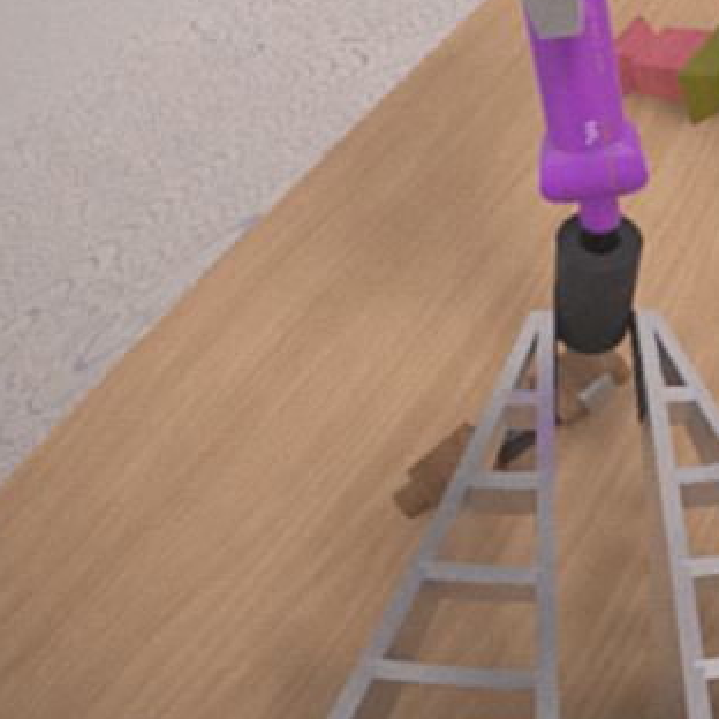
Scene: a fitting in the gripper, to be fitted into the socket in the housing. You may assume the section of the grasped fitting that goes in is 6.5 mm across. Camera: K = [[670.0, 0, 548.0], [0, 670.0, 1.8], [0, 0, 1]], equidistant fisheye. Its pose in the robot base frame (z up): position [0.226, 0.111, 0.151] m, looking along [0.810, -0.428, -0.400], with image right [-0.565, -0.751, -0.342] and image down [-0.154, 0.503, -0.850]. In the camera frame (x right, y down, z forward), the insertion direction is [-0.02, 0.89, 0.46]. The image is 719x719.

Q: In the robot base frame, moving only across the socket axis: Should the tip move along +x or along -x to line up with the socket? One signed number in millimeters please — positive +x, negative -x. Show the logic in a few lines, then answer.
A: Move right ≈ 0.0 mm, along [-0.66, -0.66, -0.36]
Move to the far side ≈ 0.0 mm, along [0.71, -0.70, -0.02]
x: 0.0 × -0.66 + 0.0 × 0.71 = 0.0 mm
Final answer: 0.0

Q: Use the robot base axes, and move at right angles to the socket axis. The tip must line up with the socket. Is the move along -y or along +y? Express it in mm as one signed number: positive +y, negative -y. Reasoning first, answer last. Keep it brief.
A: Move right ≈ 0.0 mm, along [-0.66, -0.66, -0.36]
Move to the far side ≈ 0.0 mm, along [0.71, -0.70, -0.02]
y: 0.0 × -0.66 + 0.0 × -0.7 = 0.0 mm
Final answer: 0.0

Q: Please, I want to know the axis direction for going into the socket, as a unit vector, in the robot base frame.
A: [0.24, 0.27, -0.93]

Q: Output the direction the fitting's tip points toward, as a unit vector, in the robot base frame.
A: [-0.02, 0.23, -0.97]

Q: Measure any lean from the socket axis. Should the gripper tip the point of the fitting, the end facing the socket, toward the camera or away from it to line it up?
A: Away from it

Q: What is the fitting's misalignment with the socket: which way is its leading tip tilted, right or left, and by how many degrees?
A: Right, 12 degrees
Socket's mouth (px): (599, 239)
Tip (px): (601, 221)
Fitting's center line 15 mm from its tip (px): (588, 141)
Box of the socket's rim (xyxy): [579, 224, 620, 254]
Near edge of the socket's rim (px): (598, 254)
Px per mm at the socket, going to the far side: 4.4
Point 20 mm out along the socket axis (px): (608, 146)
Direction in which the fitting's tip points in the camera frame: [0.17, 0.95, 0.28]
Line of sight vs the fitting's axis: 55 deg
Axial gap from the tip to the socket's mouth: 4.1 mm
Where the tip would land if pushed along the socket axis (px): (599, 239)
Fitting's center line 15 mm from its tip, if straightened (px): (608, 150)
